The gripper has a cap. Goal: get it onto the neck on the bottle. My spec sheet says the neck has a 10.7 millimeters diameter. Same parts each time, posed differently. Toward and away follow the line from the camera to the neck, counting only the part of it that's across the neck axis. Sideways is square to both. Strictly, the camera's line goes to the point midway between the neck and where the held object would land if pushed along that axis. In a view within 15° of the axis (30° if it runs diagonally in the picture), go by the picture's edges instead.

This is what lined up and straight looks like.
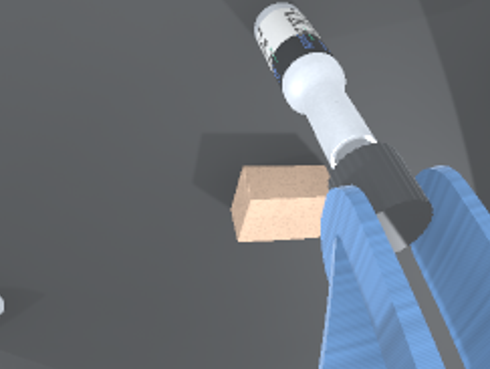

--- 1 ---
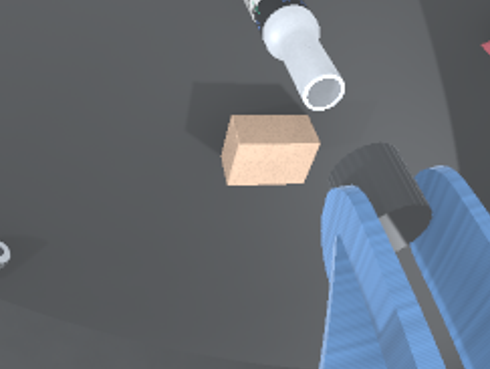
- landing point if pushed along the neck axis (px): (324, 93)
